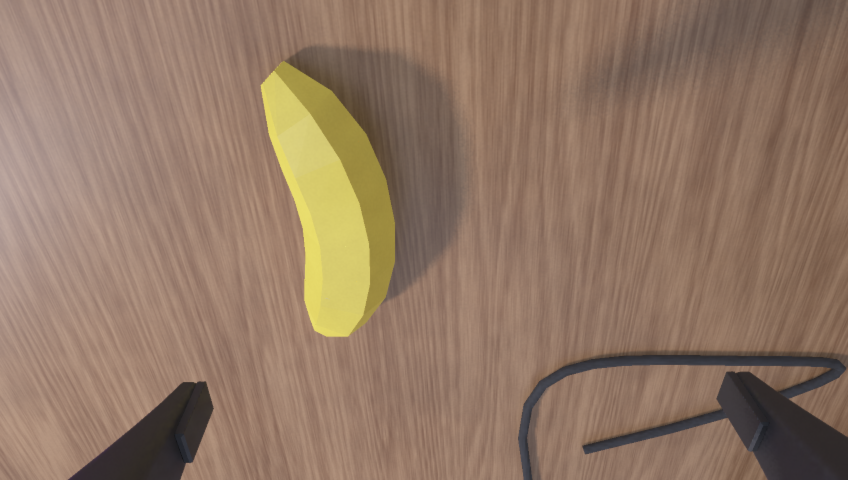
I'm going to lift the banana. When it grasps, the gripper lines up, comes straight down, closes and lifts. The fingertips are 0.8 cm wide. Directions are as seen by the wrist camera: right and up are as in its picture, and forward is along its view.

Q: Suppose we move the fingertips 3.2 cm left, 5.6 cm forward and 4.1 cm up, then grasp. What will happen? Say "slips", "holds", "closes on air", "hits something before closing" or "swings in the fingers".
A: holds

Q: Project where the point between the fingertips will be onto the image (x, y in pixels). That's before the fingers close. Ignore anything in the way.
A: (351, 212)

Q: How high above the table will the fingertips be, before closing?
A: 0.5 cm
